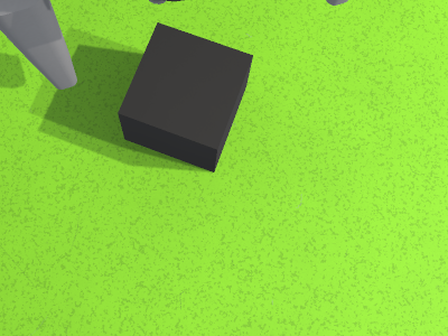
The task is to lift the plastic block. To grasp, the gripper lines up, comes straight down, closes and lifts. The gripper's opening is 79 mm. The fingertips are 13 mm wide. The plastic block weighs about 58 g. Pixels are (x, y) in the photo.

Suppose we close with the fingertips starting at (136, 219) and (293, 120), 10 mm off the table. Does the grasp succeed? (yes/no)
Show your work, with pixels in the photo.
Way in: clear.
The fingers overlap it by 26 mm from their tips.
They only catch its edge, so the first finger pushes it aside.
Answer: no
